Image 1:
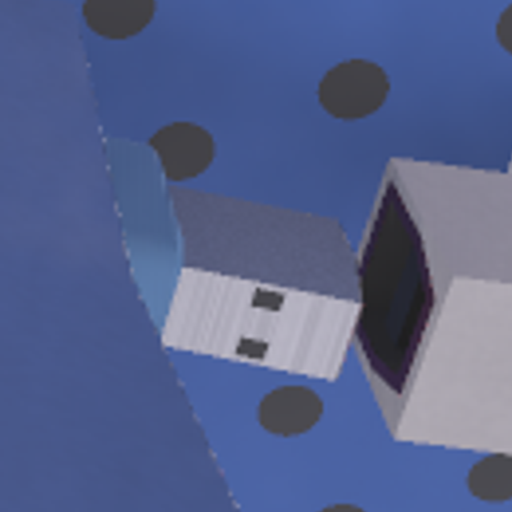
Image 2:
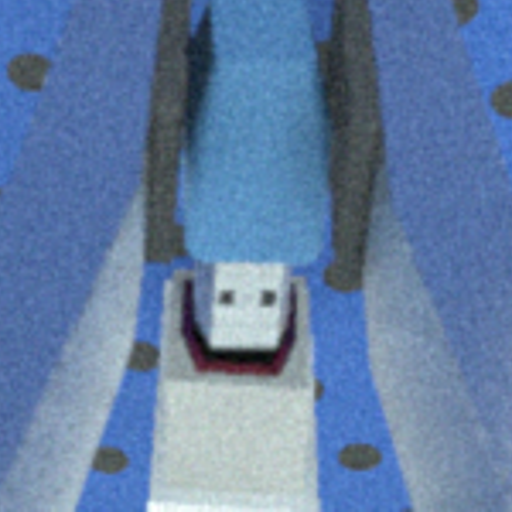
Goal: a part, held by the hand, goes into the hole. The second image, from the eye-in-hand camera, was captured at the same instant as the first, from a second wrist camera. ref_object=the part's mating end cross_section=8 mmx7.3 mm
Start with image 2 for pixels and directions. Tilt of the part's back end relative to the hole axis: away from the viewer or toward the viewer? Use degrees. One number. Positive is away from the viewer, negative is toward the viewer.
+4
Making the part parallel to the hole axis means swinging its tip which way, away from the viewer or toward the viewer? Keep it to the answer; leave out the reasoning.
Away
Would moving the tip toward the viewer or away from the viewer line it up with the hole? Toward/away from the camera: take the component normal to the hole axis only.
Away
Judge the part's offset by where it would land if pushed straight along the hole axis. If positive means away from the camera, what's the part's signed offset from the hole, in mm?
-2.2 mm
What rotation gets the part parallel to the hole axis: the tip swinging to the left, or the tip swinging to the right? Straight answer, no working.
Right
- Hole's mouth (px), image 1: (391, 294)
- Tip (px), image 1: (337, 307)
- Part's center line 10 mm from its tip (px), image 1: (180, 274)
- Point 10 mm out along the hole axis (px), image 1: (239, 273)
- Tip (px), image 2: (240, 314)
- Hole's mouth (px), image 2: (238, 326)
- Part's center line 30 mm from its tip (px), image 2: (261, 32)
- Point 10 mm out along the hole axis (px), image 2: (241, 248)
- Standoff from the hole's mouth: 4.3 mm
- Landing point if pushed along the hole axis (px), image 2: (239, 347)
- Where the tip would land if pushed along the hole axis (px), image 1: (403, 315)
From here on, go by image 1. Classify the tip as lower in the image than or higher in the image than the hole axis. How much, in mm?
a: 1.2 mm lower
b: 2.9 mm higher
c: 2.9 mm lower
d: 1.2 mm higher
a
